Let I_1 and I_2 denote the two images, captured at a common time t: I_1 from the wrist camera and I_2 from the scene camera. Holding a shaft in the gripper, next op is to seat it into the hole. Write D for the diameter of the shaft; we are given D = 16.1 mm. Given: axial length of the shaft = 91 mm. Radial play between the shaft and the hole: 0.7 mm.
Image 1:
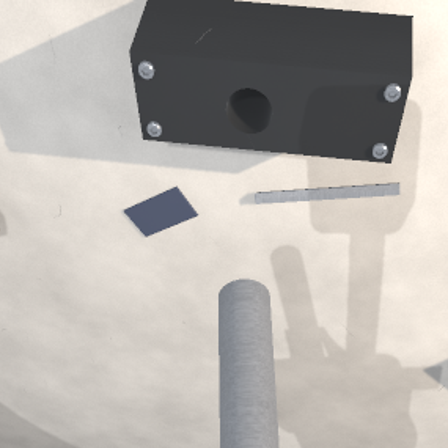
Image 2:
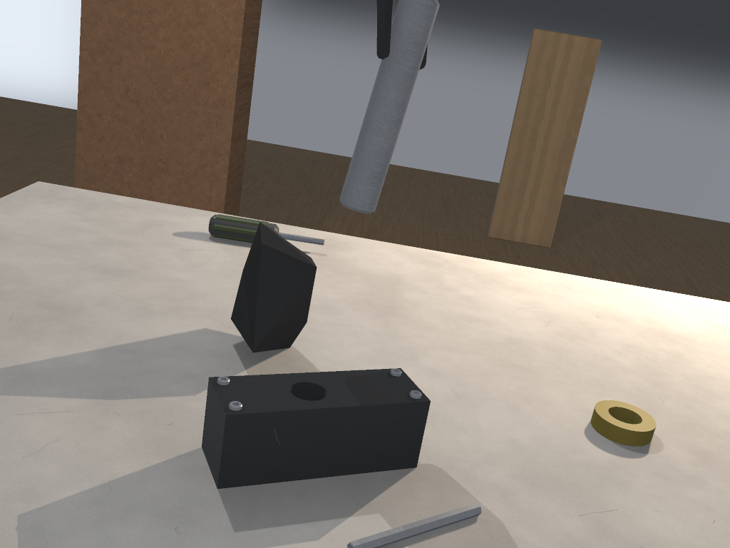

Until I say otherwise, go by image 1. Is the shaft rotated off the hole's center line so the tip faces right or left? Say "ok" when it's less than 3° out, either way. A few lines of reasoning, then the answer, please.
Tip at (243, 294)
50 mm back along its center line: (249, 434)
If it were straight, that would be at (220, 433)
The difference has a component of 27.7 px right
At about 3.65 px/mm, that's 27.7 / 3.65 = 7.6 mm
Its back end leans asin(7.6 / 50) = 9° that way, so its tip points left
Final answer: Left
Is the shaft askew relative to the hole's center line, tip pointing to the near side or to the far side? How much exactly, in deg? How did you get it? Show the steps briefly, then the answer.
If it were straight, the shaft would be seen about 48° from end-on
It's seen about 47° from end-on
Its back end leans 48 - 47 = 1° to the near side, so its tip points to the far side
Final answer: 1° to the far side
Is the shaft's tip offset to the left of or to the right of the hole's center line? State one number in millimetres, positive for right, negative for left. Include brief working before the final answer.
Tip at (243, 294), hole at (249, 111)
Gap along the axis ≈ 88.4 mm
Pushed straight in, it lands at (274, 113)
Its miss has a component of 24.8 px right
Scale that way ≈ 2.69 px/mm
Offset = 24.8 / 2.69 = 9.2 mm
Final answer: 9.2
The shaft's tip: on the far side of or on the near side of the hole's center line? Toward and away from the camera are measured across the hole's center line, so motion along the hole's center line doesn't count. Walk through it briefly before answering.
Image 1: tip at (243, 294), hole at (249, 111)
Image 2: tip at (356, 208), hole at (308, 391)
Let g be the gap along the axis, d the offset away from image 1's camera, and s the offset to the right in image 1
s ≈ 9.2 mm
In image 1 it looks 48.0 mm out along the axis: 0.56 g + 0.83 d - 0.03 s = 48.0
In image 2 it looks 79.8 mm out along the axis: 0.88 g - 0.46 d + 0.12 s = 79.8
Solving: g = 88.6 mm, d = -1.6 mm
Final answer: Near side
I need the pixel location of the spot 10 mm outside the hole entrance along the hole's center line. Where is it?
(245, 129)
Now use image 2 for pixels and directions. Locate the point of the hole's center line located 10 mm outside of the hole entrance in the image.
(311, 371)
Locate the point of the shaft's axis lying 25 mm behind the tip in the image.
(373, 152)
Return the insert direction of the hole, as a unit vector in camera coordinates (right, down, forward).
[-0.16, 0.93, 0.33]
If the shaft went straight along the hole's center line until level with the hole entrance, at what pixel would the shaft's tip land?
(327, 389)
